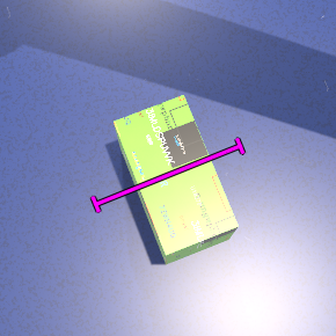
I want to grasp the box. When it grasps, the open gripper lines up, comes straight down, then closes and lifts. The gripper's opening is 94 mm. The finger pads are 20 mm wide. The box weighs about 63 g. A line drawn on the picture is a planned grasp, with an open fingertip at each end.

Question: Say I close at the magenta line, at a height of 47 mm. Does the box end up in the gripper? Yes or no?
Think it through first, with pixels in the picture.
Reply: Open fingertips: (95, 204) and (240, 146)
Way in: clear.
The fingers overlap it by 22 mm from their tips.
Width at the pads: 43 mm
Once gripped, the pads press on it head-on.
Weight: about 63 g
Center of mass: (174, 184), 4 mm horizontally from the middle of where it's gripped
The pads can hold that.
Answer: Yes
